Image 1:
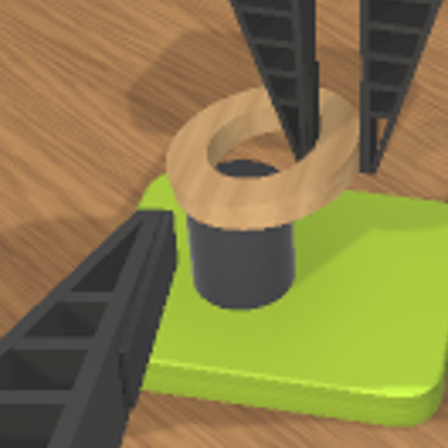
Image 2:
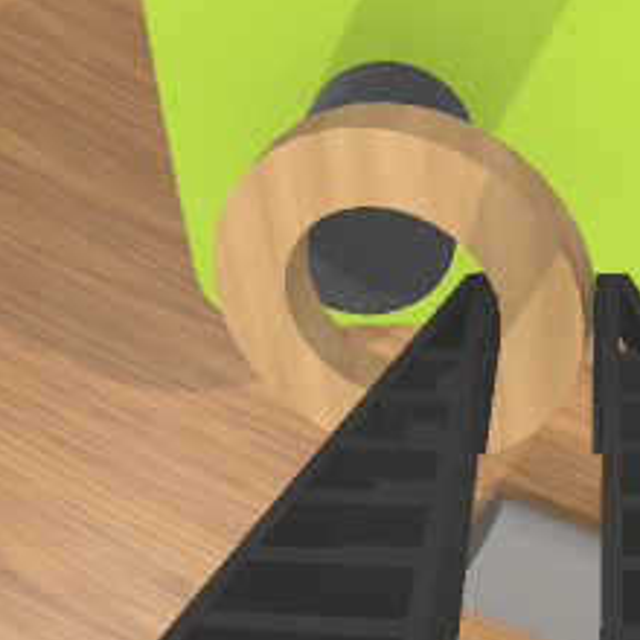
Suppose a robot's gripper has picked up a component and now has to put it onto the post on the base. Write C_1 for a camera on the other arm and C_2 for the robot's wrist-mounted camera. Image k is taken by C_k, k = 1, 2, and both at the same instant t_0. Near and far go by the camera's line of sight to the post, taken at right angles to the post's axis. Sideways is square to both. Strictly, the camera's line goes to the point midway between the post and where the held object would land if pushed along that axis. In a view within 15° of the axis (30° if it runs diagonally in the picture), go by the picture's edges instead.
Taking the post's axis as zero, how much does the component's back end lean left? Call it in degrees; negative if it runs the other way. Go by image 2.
9
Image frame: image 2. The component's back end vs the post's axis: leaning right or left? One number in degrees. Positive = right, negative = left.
-9
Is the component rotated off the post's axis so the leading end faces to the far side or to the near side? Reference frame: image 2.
Near side
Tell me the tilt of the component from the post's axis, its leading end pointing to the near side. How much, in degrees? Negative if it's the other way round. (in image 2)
5
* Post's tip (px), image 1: (238, 193)
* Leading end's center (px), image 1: (269, 165)
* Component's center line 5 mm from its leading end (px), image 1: (264, 148)
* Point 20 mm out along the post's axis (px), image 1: (233, 127)
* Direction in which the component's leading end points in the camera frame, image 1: [0.16, 0.80, 0.58]
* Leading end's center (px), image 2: (409, 276)
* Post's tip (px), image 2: (356, 230)
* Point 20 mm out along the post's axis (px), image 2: (326, 316)
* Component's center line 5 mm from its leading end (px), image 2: (395, 298)
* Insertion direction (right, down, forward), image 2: [0.00, -0.45, 0.89]
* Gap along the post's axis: 10.5 mm
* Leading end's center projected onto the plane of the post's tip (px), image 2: (420, 233)
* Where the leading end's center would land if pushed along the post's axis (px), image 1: (271, 199)
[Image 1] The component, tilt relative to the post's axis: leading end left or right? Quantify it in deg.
10° right
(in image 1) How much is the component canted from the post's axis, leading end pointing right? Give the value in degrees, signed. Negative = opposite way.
10
